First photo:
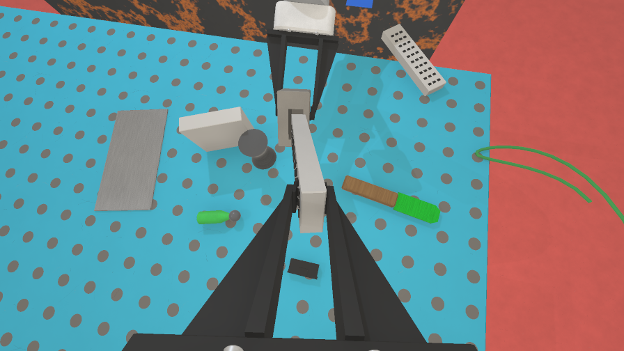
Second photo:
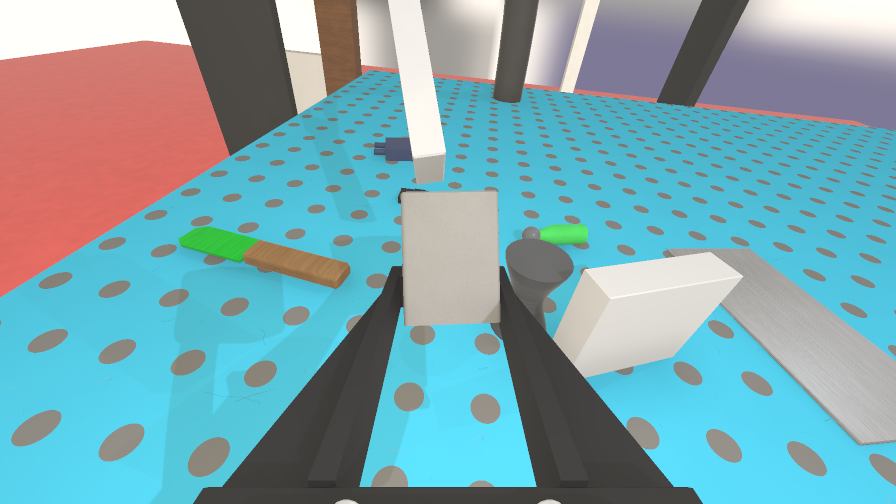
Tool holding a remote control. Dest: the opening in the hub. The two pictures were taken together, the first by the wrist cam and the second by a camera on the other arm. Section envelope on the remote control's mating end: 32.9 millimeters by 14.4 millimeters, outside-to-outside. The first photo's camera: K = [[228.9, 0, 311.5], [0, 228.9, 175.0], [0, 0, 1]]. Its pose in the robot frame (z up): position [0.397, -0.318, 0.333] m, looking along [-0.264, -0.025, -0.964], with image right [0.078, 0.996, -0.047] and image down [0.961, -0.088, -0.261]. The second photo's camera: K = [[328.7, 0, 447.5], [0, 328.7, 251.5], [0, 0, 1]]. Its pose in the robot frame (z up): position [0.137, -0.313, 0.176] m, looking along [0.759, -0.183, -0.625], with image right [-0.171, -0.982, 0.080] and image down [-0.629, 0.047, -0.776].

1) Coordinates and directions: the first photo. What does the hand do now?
Tilt the remote control's back end 7° left and 10° up in the image, pivoting on its tip. Shift the remote control 3.9 mm left and 1.2 mm up in the image. Then slide it straight in.
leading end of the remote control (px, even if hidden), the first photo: (298, 129)
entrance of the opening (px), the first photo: (295, 124)
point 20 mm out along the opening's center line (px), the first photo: (294, 128)
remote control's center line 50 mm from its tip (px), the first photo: (301, 149)
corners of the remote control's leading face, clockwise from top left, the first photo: (292, 114), (304, 114), (303, 142), (292, 142)
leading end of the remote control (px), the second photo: (430, 170)
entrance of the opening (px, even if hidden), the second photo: (439, 204)
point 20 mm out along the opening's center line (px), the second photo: (438, 162)
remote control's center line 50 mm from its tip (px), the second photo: (414, 76)
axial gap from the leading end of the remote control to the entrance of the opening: 16.1 mm
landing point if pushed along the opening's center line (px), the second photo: (430, 204)
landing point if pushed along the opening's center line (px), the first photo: (299, 126)
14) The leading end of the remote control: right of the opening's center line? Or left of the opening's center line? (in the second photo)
left
